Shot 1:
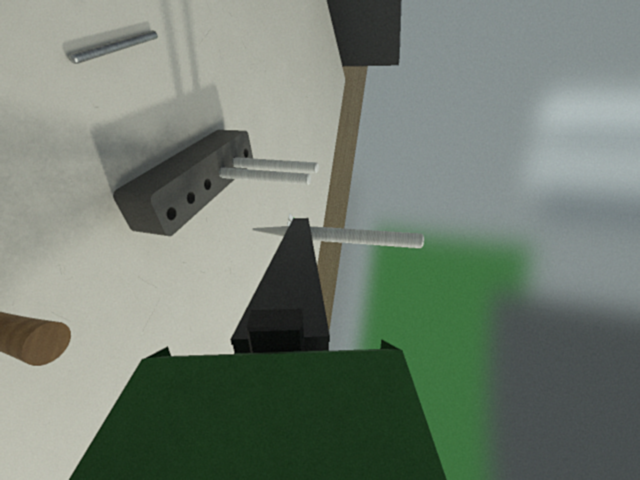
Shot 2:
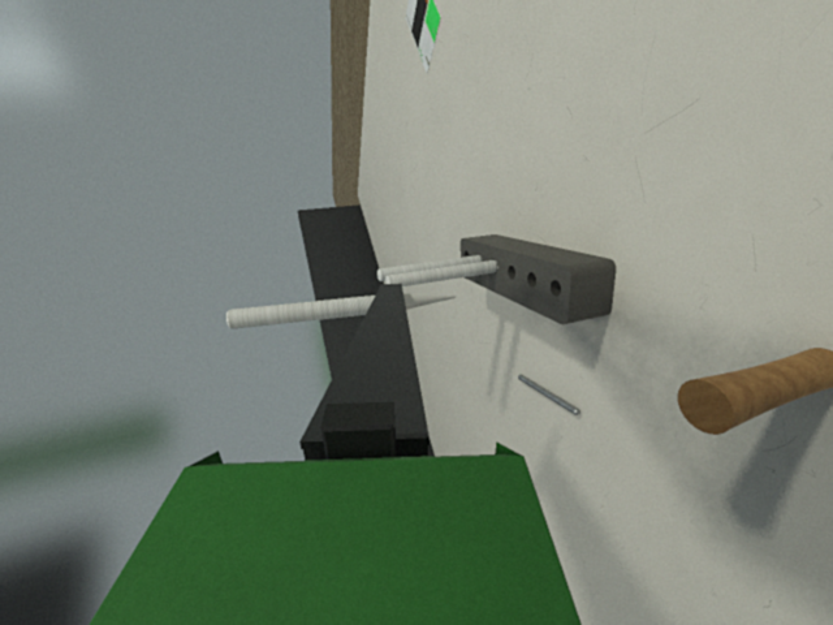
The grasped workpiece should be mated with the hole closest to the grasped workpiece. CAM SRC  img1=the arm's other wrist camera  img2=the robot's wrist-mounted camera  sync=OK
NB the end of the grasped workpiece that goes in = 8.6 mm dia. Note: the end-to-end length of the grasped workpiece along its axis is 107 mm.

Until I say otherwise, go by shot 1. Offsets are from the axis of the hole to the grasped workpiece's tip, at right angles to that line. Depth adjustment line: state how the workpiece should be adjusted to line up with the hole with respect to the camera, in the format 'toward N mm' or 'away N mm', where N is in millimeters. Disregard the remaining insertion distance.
toward 3.4 mm
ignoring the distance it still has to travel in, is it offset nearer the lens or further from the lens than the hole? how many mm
further from the lens, 3.4 mm
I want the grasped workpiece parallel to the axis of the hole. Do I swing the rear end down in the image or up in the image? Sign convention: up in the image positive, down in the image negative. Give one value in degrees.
-3
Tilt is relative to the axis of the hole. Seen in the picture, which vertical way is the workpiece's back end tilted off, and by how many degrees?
Up, 3°
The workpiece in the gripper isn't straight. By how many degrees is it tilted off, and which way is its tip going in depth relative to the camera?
6°, tip toward the camera
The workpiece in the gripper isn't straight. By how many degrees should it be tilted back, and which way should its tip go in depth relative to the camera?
6°, tip away from the camera
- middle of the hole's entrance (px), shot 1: x=171, y=213
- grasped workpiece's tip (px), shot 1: x=252, y=229
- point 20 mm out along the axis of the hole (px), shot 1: x=196, y=216
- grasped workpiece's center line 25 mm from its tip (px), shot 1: x=290, y=231
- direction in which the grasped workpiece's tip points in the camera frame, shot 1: [-0.99, -0.07, 0.14]
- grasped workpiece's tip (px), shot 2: x=455, y=296
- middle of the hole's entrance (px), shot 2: x=555, y=288
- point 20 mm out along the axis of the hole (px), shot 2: x=524, y=293
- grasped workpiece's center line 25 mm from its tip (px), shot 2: x=406, y=301
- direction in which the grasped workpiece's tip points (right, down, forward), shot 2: [0.98, -0.11, 0.19]
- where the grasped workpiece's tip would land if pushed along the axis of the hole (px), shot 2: x=555, y=279
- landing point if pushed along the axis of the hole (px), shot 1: x=174, y=219
